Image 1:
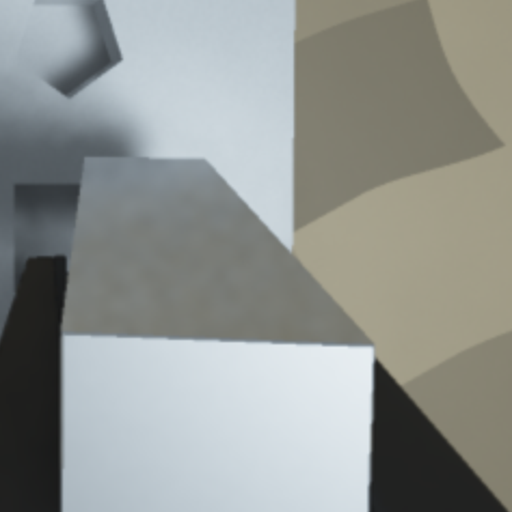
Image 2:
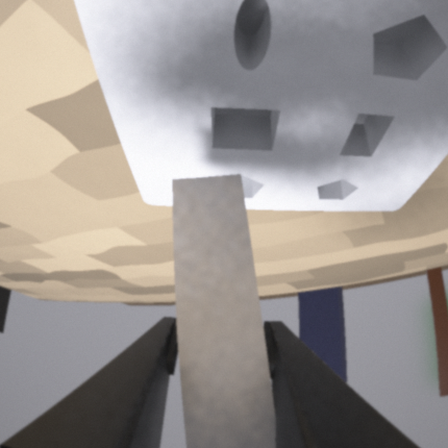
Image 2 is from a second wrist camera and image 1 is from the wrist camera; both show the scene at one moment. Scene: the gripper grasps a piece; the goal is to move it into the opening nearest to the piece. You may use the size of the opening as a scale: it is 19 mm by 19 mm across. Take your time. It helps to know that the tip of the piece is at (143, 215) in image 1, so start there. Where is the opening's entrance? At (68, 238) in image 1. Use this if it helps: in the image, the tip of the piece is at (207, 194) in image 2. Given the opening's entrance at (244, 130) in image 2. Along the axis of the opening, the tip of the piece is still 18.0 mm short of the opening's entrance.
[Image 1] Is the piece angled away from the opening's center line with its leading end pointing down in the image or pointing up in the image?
Up

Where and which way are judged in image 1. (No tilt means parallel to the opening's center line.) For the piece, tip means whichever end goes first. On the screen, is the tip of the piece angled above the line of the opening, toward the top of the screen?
Yes

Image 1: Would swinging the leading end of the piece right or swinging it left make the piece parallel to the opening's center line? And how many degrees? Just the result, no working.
Left, 8°

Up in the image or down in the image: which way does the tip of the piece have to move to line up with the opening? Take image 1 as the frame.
Down

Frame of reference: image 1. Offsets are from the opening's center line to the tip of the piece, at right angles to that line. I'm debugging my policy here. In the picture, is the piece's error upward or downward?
Upward

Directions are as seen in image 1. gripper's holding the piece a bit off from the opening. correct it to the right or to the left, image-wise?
to the left

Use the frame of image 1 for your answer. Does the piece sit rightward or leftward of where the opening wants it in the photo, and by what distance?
Rightward, 9.7 mm

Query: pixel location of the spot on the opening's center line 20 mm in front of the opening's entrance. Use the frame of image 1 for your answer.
(81, 261)

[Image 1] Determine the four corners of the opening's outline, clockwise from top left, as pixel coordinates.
(14, 183), (123, 183), (123, 292), (14, 292)

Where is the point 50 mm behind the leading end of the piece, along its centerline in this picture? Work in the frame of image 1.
(171, 325)

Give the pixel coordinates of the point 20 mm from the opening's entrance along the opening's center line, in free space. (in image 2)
(243, 190)

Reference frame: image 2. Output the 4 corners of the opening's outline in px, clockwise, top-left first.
(210, 107), (280, 110), (272, 150), (212, 148)

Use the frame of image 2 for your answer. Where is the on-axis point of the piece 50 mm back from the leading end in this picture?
(224, 380)

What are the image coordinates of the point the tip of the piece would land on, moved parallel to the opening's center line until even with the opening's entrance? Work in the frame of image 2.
(211, 142)

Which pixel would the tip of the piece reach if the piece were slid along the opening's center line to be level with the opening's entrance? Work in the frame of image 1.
(124, 200)
